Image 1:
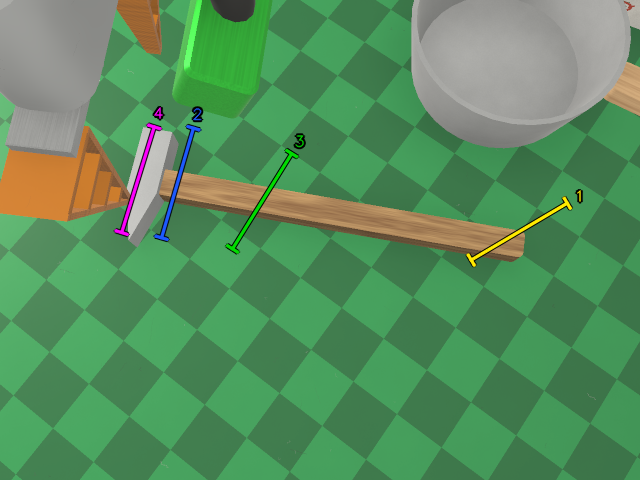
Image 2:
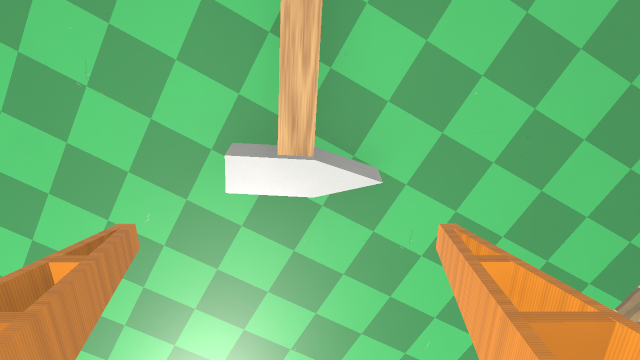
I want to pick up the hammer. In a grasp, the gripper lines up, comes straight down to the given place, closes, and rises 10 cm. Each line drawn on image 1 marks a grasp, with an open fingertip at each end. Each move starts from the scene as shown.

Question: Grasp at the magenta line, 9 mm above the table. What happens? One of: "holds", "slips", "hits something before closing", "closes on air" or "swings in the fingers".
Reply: slips

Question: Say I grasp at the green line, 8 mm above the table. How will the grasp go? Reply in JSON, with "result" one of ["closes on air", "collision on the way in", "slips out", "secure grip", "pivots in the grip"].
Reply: {"result": "pivots in the grip"}
